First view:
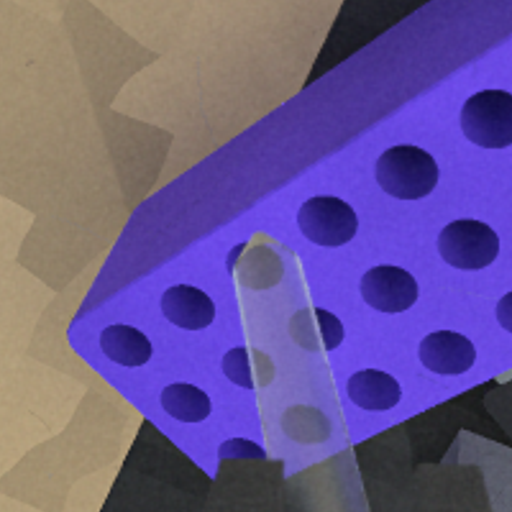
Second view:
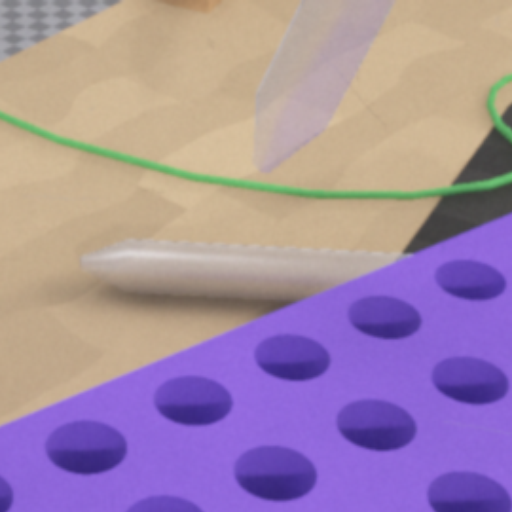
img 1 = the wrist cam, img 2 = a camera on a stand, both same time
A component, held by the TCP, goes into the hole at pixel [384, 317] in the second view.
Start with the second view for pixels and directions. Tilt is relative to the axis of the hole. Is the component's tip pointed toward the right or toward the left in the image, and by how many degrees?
Toward the left, 19°
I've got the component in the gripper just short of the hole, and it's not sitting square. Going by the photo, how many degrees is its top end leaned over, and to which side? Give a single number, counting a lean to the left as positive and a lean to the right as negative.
-19°
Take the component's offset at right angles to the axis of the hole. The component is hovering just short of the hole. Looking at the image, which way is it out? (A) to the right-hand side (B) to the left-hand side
B
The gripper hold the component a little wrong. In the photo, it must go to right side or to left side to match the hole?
Right side
